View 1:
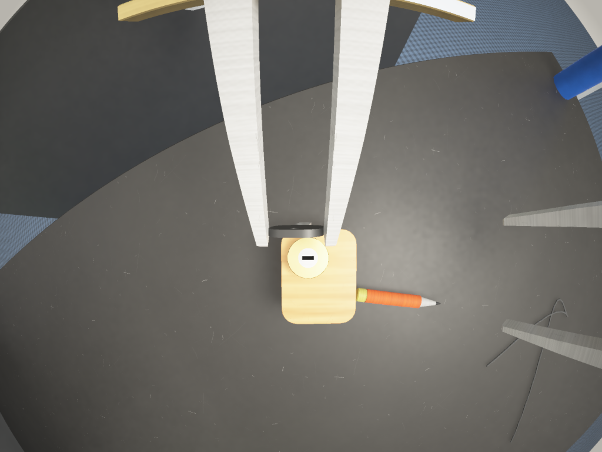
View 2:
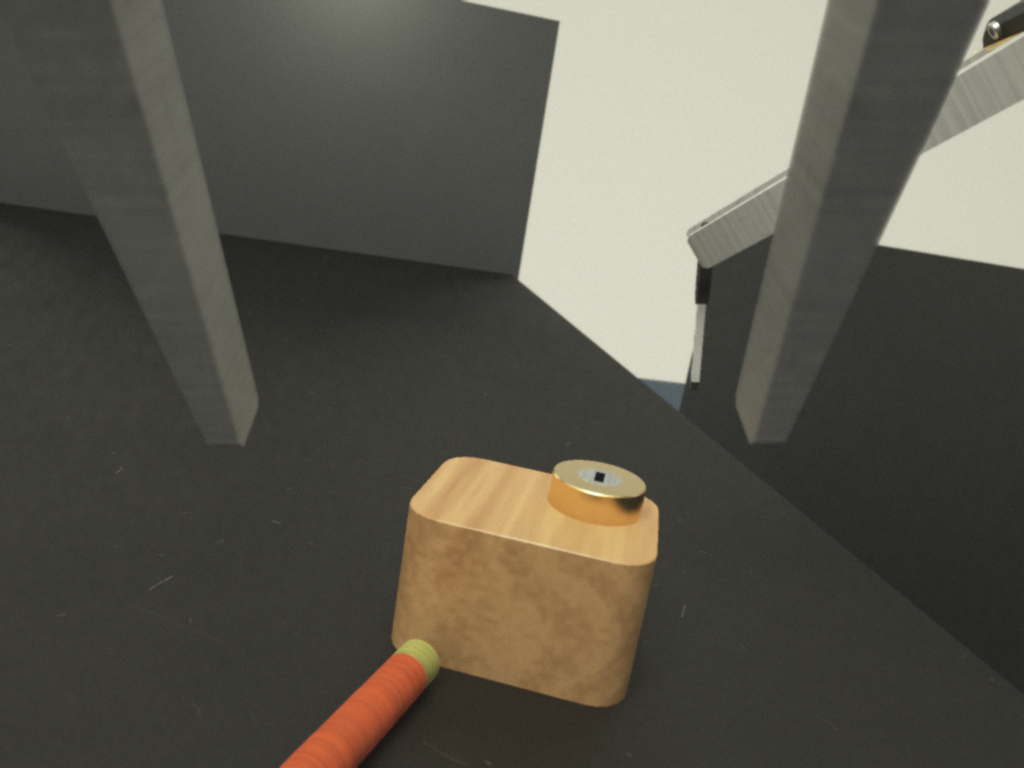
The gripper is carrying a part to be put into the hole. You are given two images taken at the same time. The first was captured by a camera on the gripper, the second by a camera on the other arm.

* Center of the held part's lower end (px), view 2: x=693, y=389
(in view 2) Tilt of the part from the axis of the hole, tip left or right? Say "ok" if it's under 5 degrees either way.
Right
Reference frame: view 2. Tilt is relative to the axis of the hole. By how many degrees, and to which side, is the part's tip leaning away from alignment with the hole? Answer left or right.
7 degrees, right
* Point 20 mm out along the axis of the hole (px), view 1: x=308, y=260
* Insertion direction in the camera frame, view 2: [-0.16, 0.96, 0.24]
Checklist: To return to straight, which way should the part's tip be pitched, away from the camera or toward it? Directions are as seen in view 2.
The tip should be pitched 5° away from the camera.
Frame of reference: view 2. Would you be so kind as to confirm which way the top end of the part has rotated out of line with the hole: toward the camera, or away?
Away
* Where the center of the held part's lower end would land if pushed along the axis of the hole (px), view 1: x=305, y=226
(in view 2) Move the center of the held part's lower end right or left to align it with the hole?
Left
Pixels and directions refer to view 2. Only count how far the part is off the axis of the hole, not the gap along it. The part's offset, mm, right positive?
23 mm
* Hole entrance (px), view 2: x=599, y=477
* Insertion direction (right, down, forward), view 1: [0.02, 0.04, 1.00]
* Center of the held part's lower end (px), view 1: x=304, y=224
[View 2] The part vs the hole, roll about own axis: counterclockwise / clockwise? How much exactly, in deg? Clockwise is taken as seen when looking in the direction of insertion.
0 degrees
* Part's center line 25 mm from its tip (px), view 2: x=700, y=309
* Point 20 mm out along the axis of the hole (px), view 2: x=611, y=418
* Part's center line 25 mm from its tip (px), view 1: x=300, y=227
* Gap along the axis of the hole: 34 mm
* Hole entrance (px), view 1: x=308, y=258
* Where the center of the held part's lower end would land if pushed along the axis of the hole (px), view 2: x=671, y=490
